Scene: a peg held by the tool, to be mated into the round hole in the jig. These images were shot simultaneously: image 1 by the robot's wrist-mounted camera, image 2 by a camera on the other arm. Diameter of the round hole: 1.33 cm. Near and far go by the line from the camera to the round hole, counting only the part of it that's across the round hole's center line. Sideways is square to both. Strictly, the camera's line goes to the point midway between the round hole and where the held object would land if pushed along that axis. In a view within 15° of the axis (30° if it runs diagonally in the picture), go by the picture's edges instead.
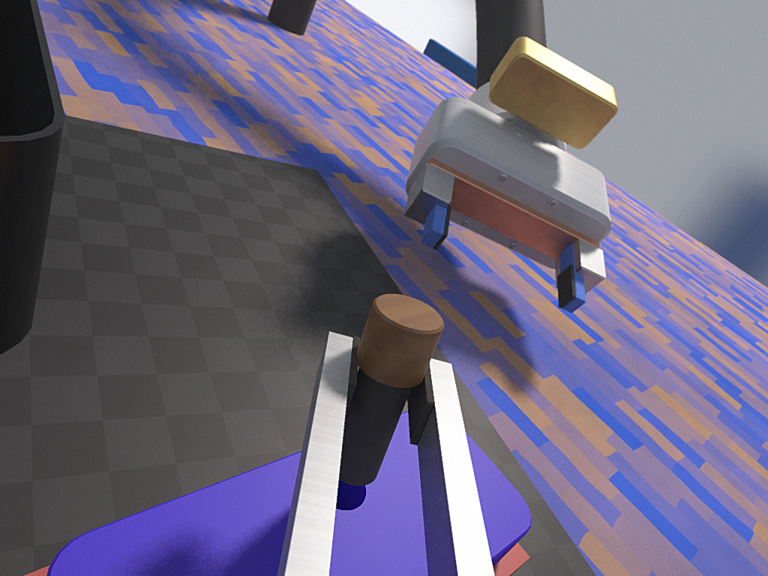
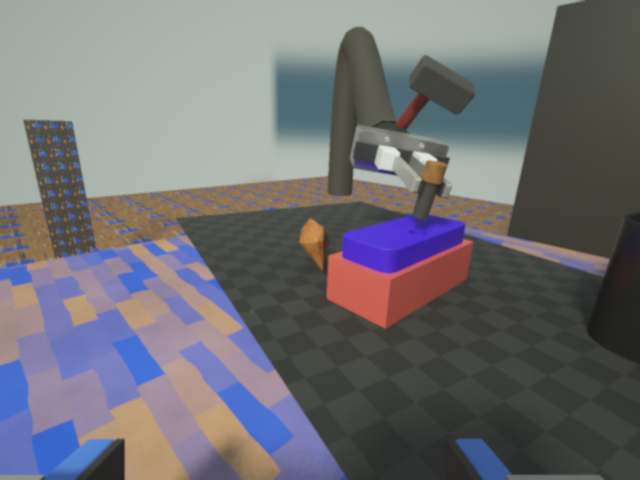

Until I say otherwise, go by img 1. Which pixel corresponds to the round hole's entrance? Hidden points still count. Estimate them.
(340, 484)
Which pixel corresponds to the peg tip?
(352, 468)
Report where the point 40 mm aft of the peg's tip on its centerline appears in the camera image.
(408, 314)
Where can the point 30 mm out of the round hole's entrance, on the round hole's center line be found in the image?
(395, 399)
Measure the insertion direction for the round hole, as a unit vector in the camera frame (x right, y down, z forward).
[-0.42, 0.77, 0.48]
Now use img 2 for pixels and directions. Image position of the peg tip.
(419, 217)
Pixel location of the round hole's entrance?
(417, 232)
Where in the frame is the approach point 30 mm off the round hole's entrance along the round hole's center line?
(423, 191)
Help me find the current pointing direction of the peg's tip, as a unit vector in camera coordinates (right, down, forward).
[-0.16, 0.89, 0.43]
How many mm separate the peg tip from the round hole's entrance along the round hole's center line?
10.2 mm
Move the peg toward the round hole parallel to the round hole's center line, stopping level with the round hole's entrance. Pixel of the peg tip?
(417, 231)
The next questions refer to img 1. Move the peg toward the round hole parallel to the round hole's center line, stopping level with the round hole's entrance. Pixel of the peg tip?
(334, 495)
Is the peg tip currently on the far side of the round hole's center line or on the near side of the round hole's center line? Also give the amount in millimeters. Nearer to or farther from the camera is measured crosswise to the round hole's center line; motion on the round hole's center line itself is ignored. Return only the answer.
near side, 3.5 mm
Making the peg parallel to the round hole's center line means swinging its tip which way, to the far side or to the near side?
far side
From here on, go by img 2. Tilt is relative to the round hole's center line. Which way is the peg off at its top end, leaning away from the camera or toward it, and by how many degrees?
Toward the camera, 4°
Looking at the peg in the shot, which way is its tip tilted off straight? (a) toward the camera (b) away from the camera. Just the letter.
b
